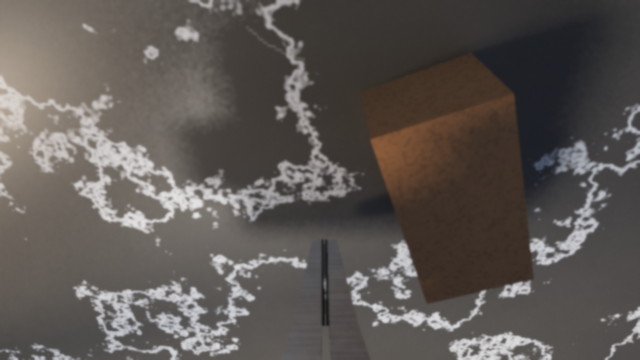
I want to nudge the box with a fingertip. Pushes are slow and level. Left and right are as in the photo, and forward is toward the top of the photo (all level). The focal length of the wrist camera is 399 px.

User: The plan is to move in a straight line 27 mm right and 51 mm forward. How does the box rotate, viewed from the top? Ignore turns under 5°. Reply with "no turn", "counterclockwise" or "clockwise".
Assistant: clockwise
